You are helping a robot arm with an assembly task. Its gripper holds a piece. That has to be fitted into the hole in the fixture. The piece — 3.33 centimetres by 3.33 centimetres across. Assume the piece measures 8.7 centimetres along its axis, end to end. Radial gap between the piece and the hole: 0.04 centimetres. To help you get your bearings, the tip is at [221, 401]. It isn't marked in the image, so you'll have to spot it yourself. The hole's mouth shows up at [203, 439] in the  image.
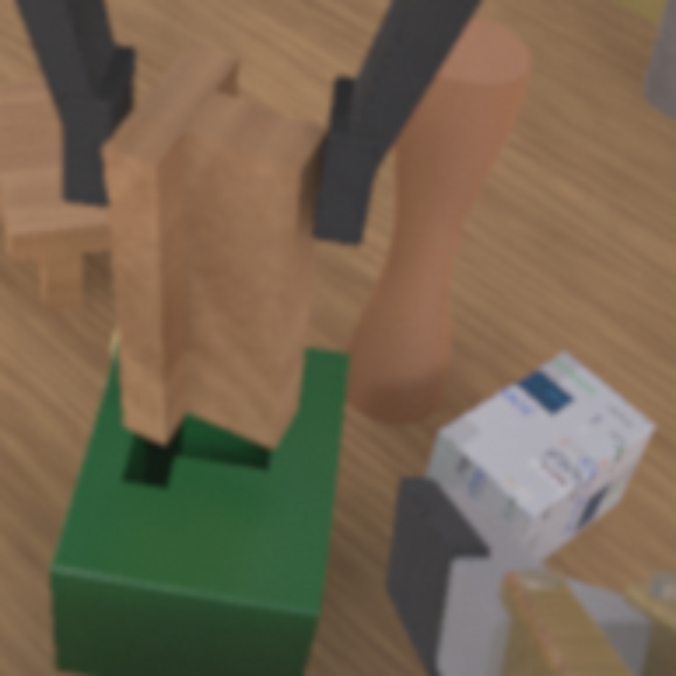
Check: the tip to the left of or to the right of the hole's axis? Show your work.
Tip at [221, 401], hole at [203, 439]
Gap along the axis ≈ 15.5 mm
Pushed straight in, it lands at [217, 444]
Its miss has a component of 14.3 px to the right
Scale that way ≈ 4.09 px/mm
Offset = 14.3 / 4.09 = 3.5 mm
So: Right

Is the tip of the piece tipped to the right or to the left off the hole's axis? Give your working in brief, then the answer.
Tip at [221, 401]
50 mm back along its center line: [226, 258]
If it were straight, that would be at [237, 237]
The difference has a component of 9.7 px to the left
At about 4.89 px/mm, that's 9.7 / 4.89 = 2.0 mm
Its tail end leans asin(2.0 / 50) = 2° that way, so its tip points to the right
So: Right

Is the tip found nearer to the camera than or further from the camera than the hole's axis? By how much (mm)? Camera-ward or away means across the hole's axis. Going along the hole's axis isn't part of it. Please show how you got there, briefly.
Tip at [221, 401], hole at [203, 439]
Gap along the axis ≈ 15.5 mm
Pushed straight in, it lands at [217, 444]
Its miss has a component of 3.2 px nearer to the camera
Scale that way ≈ 3.1 px/mm
Offset = 3.2 / 3.1 = 1.0 mm
So: 1.0 mm nearer

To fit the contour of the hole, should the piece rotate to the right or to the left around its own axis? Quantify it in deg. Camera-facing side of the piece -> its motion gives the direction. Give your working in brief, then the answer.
Across its tip, its midline runs from [159, 375] to [285, 429]
Matched to the hole, that would run from [152, 392] to [291, 411]
So it's rolled about 18° to the left
So: 18 degrees right

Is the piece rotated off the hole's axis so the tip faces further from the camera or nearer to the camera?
Further

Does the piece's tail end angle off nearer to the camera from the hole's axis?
Yes

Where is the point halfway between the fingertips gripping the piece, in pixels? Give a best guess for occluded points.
[218, 191]

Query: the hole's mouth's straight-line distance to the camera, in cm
29.8 cm

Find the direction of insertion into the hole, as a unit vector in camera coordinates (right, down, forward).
[0.00, 0.71, 0.71]
